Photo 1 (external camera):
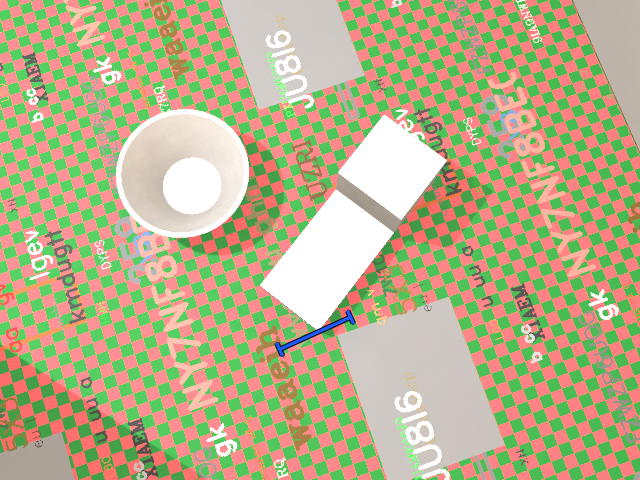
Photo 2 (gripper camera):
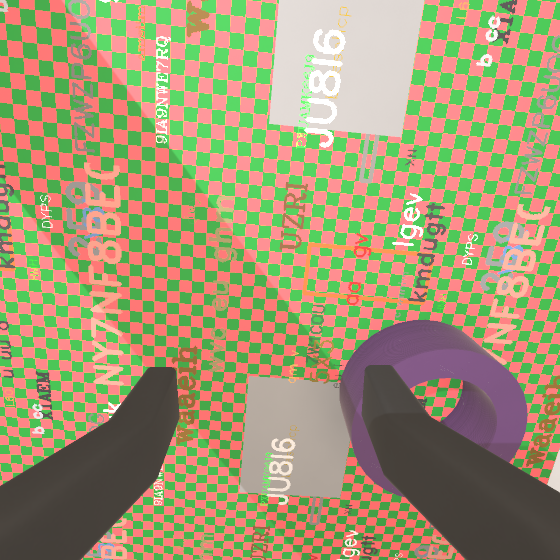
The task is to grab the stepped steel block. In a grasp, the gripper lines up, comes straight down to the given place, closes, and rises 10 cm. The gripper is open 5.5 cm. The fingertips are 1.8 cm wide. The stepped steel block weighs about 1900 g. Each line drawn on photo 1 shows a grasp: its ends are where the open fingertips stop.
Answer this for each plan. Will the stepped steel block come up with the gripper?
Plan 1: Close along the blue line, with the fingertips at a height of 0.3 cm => No
